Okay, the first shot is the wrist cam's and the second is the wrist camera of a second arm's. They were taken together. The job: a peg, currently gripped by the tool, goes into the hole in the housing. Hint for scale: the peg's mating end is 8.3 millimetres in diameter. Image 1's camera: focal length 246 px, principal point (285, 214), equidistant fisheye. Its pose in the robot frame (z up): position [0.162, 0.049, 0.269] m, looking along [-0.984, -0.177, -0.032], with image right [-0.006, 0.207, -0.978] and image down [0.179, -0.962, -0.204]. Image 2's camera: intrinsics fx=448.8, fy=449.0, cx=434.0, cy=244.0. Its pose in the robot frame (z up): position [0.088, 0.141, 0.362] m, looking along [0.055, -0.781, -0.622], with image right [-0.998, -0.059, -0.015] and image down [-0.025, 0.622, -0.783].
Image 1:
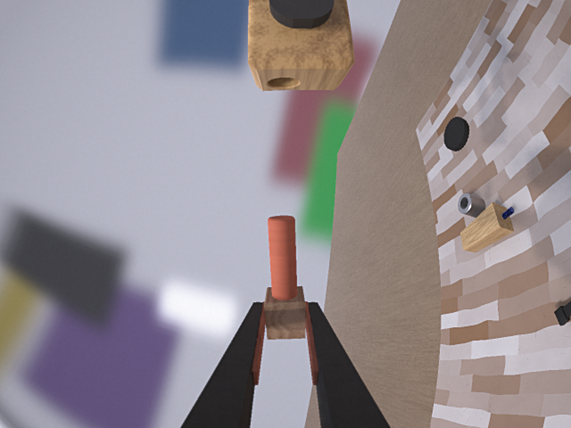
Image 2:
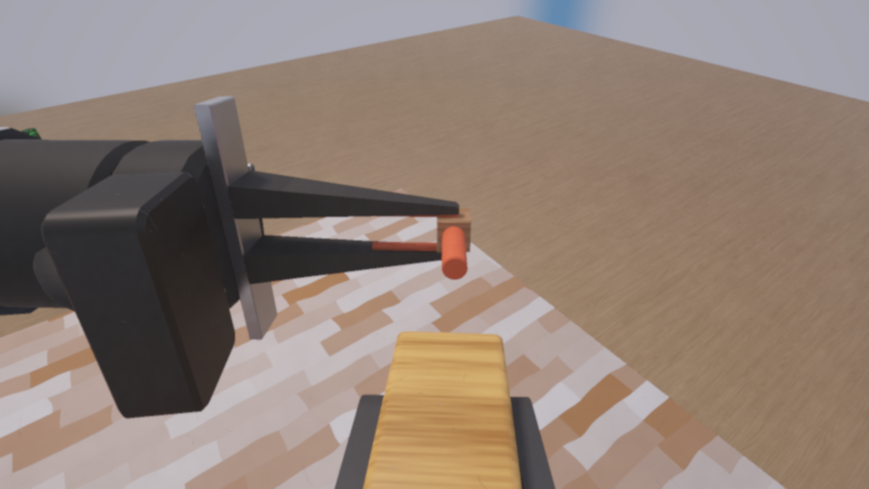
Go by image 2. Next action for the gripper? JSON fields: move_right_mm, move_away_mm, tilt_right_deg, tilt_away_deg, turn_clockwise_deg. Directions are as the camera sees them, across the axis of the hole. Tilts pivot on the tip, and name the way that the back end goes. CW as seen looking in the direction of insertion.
{"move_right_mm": 2.1, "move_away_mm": 1.9, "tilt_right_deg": 2, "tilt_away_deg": -1, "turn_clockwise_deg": 0}
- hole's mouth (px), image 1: (283, 83)
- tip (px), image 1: (281, 217)
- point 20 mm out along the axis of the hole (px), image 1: (285, 145)
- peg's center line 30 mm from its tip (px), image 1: (285, 305)
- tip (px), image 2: (454, 269)
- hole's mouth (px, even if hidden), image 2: (460, 359)
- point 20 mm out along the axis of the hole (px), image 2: (460, 312)
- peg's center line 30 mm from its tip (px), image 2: (453, 232)
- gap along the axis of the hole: 41.6 mm
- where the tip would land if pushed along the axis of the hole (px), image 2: (451, 352)
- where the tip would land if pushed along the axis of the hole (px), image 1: (276, 81)
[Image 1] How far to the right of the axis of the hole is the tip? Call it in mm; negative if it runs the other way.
-2.0
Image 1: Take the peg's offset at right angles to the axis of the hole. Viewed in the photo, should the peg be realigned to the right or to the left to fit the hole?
Right
